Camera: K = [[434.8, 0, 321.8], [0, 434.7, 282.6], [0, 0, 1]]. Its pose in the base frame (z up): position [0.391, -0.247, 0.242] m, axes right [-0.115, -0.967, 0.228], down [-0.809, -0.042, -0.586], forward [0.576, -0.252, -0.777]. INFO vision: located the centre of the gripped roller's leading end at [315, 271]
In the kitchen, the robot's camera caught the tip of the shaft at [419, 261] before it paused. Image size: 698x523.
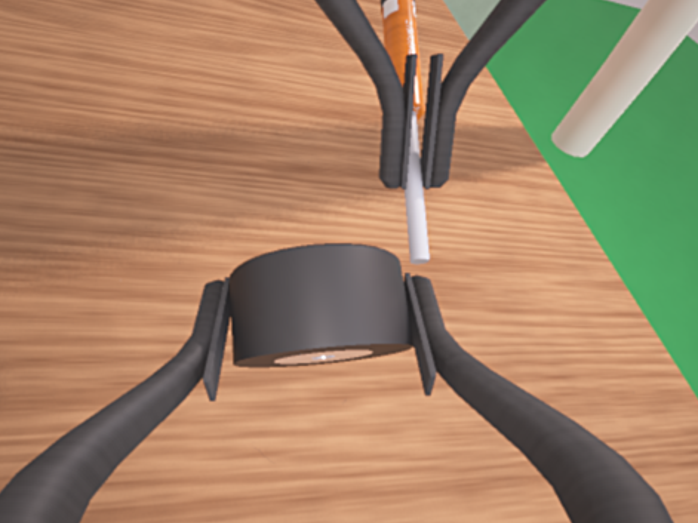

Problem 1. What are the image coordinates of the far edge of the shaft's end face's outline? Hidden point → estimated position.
[418, 264]
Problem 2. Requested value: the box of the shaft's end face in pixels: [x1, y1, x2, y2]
[410, 258, 429, 264]
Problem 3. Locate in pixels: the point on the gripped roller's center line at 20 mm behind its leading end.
[322, 351]
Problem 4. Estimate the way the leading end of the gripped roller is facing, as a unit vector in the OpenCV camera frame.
[-0.10, -0.96, 0.26]
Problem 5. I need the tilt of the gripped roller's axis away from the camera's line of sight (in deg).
74°
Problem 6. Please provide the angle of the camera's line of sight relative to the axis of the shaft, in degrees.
73°
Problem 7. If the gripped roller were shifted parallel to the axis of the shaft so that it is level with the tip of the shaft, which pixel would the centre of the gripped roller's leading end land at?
[315, 265]
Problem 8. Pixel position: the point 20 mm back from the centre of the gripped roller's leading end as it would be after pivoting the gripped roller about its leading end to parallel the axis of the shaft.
[317, 351]
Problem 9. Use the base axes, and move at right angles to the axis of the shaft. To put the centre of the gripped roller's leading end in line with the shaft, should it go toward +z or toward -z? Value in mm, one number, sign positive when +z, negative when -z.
+7.7
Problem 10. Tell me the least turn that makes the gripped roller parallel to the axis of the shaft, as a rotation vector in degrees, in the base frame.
[1, -1, -4]
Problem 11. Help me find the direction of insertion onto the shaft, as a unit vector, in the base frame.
[0.93, 0.00, 0.36]
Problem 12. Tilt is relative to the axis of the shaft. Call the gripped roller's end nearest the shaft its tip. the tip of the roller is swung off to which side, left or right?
left
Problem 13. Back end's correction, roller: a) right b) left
b
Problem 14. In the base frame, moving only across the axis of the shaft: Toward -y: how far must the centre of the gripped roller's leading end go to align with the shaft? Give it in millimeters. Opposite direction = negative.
+25.0
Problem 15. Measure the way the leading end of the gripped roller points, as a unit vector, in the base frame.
[0.94, 0.07, 0.34]
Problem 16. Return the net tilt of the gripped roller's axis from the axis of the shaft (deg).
4°
